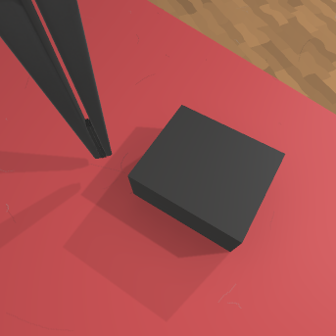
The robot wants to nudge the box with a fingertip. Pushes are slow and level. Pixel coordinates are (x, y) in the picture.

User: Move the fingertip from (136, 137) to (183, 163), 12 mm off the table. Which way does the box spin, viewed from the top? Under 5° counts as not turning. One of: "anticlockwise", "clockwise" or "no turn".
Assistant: no turn
